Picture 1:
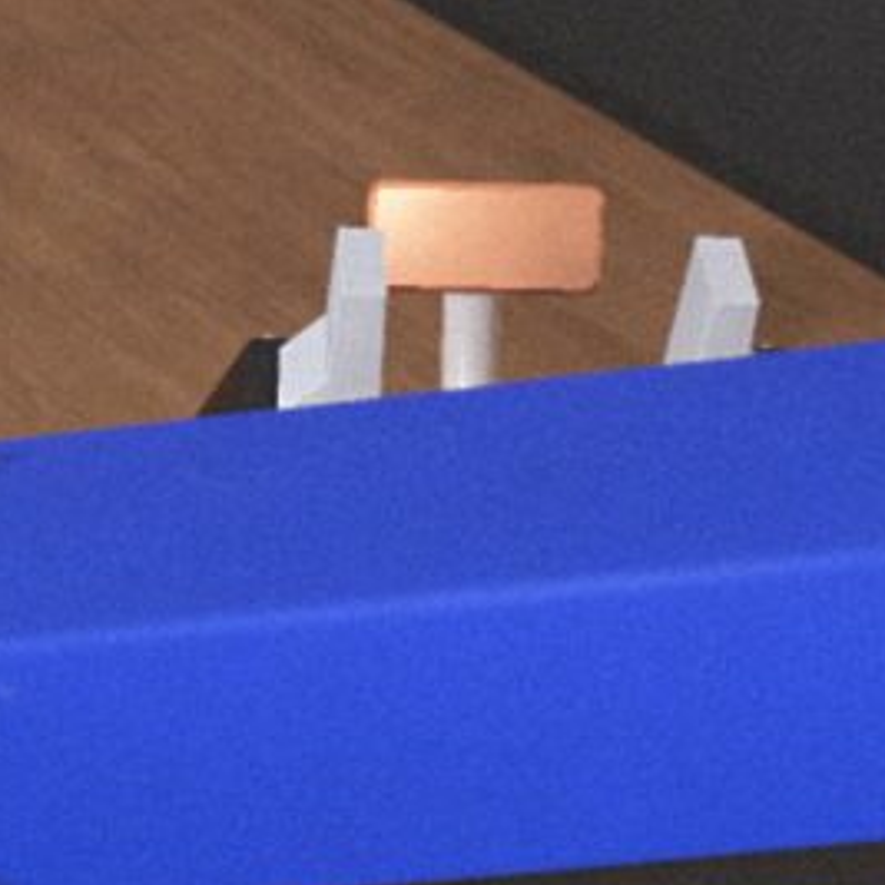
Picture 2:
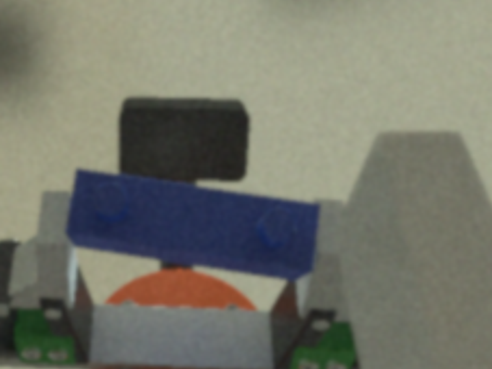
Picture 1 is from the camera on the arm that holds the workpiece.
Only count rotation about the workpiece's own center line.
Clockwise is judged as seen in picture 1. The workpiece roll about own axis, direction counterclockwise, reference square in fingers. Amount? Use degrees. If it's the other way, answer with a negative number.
7

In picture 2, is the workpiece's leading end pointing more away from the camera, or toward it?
toward

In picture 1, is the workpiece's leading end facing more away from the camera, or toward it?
away

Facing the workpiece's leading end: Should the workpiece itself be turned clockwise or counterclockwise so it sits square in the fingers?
counterclockwise

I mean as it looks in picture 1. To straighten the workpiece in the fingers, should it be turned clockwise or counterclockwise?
clockwise

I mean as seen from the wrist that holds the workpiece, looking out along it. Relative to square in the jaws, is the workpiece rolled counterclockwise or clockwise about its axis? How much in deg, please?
7° counterclockwise
